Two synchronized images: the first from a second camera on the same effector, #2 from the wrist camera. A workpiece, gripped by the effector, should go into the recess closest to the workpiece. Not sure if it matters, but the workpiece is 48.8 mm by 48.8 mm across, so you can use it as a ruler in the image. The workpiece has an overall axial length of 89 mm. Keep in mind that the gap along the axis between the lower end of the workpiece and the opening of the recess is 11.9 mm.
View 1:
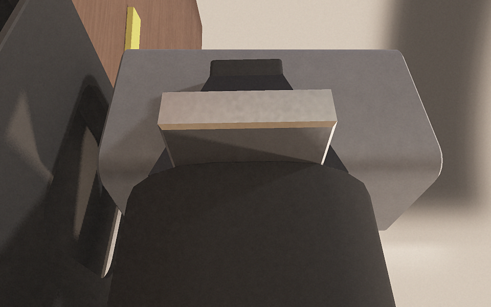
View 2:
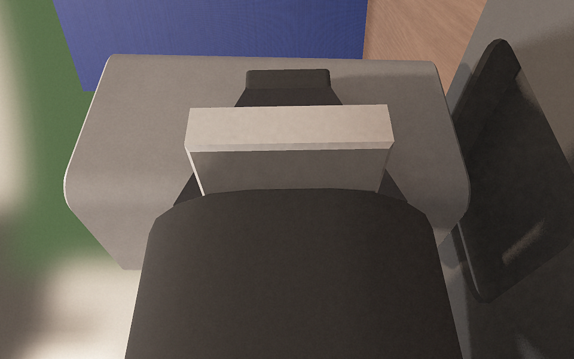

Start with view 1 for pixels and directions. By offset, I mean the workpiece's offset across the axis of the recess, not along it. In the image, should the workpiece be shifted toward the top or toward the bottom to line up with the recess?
Toward the bottom
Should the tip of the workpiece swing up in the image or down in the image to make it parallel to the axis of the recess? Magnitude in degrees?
0°
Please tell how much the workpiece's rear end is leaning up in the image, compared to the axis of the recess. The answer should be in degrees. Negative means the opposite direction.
0
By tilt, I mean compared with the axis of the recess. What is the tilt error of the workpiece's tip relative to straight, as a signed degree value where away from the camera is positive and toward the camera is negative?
-2°
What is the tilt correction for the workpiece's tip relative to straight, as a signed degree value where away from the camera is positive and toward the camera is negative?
+2°
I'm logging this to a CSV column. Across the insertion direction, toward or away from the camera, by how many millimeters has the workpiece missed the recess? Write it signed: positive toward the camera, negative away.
3.9
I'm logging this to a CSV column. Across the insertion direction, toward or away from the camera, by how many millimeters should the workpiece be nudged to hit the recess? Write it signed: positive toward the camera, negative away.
-3.9
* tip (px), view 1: (131,146)
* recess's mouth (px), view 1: (101,185)
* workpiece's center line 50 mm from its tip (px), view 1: (278,144)
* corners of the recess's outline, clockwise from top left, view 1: (90,71), (136,160), (112,285), (34,232)
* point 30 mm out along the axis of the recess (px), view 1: (187,184)
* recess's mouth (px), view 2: (485,178)
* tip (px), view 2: (422,172)
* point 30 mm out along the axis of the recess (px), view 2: (371,180)
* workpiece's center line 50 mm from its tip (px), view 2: (253,169)
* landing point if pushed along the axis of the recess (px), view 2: (463,171)
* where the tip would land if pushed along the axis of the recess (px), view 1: (96,146)
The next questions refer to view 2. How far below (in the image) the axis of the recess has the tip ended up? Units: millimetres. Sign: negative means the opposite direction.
-2.1
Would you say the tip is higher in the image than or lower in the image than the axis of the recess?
higher
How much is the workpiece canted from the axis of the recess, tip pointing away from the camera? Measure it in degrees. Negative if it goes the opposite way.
1
